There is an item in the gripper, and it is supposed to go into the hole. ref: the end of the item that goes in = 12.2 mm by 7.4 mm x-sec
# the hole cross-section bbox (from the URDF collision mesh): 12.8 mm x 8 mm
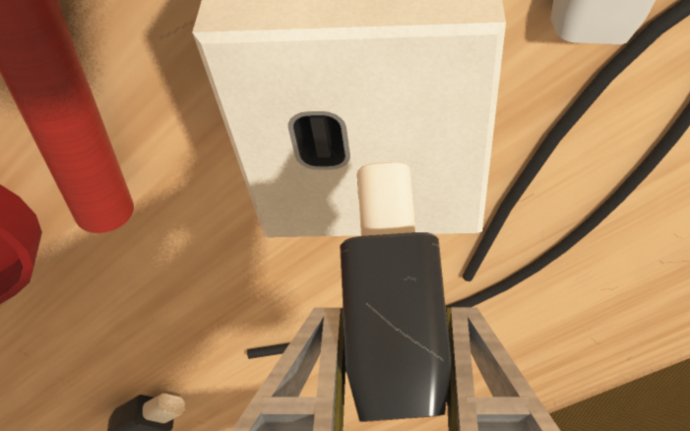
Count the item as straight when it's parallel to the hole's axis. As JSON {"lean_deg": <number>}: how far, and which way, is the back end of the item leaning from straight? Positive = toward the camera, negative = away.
{"lean_deg": -18}

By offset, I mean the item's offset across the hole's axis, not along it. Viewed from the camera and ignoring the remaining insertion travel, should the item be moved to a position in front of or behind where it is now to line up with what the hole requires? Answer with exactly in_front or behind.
behind

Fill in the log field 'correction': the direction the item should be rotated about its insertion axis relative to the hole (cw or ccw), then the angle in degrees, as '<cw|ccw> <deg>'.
ccw 2

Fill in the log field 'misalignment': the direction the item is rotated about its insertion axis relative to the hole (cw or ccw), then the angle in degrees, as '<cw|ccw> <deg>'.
cw 2

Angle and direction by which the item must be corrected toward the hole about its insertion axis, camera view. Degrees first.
2° counterclockwise

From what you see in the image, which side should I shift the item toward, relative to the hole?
The left

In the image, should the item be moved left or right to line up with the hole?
Left

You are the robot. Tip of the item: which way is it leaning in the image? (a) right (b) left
b
